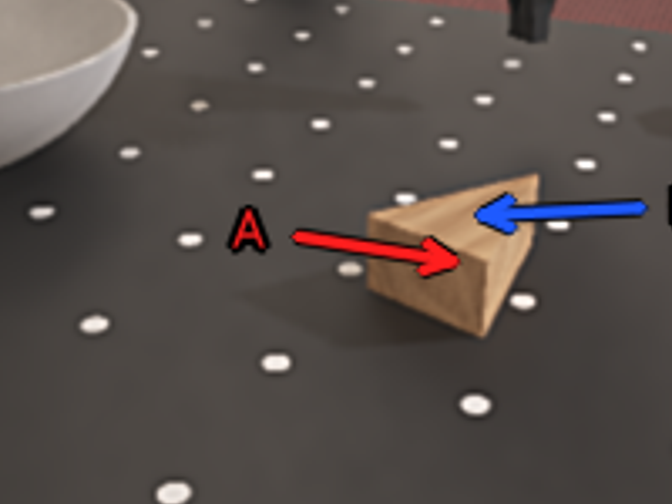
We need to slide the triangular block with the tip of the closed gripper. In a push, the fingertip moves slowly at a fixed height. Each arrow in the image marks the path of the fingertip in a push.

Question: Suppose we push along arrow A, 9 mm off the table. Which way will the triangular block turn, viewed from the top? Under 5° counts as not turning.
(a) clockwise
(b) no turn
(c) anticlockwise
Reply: c
